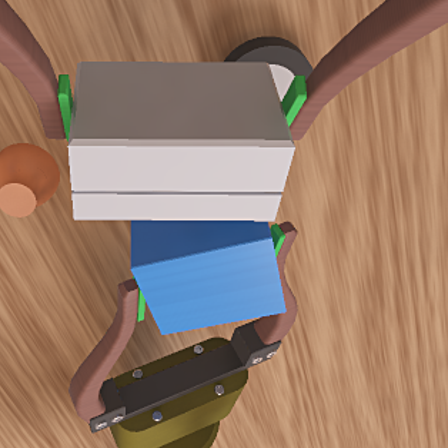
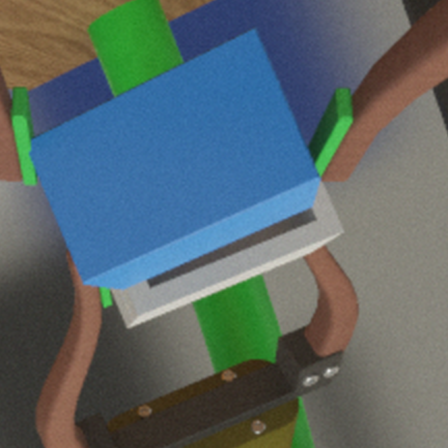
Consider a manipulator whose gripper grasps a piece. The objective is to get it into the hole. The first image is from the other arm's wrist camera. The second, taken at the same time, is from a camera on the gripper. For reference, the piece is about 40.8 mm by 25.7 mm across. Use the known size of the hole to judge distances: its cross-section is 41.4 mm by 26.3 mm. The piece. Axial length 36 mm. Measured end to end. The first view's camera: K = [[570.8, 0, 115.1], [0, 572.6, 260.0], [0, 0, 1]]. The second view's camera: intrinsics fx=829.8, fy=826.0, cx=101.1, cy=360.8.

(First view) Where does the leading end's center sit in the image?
(195, 221)
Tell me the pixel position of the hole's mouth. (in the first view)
(170, 174)
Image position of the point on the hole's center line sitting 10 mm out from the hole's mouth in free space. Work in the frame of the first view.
(168, 201)
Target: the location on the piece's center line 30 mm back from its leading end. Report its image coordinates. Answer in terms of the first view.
(215, 283)
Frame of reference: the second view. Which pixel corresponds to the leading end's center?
(190, 190)
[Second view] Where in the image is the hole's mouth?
(211, 200)
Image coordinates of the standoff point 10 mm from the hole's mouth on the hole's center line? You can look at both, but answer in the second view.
(221, 187)
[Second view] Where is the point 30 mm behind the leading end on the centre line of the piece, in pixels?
(171, 165)
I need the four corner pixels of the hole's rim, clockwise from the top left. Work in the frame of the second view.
(103, 180), (270, 114), (317, 220), (149, 288)
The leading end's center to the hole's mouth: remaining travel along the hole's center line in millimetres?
18 mm
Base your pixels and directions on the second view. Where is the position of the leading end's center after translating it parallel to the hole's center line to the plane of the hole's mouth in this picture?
(175, 213)
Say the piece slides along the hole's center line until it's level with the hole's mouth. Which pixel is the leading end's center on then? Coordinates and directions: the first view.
(201, 174)
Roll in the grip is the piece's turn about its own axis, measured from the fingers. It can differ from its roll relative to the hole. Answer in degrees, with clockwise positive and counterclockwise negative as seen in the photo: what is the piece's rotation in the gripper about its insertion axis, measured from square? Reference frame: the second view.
-23°
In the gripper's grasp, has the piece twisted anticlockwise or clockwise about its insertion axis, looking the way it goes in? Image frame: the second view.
Anticlockwise
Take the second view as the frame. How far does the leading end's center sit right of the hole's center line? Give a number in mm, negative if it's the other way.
-8
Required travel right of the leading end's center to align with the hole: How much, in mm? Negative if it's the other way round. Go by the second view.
8
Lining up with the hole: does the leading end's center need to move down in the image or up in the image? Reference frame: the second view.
up
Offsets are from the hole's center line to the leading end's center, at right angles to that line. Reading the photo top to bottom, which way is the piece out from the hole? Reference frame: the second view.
Toward the bottom
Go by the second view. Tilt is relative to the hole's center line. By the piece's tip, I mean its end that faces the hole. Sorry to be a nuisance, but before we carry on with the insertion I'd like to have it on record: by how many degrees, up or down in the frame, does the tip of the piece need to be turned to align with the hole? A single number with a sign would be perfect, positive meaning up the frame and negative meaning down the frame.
-8°
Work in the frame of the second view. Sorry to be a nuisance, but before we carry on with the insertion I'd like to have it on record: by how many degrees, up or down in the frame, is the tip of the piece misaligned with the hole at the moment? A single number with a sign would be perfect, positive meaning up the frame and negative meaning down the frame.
+8°
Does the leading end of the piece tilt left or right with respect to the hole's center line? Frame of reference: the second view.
right
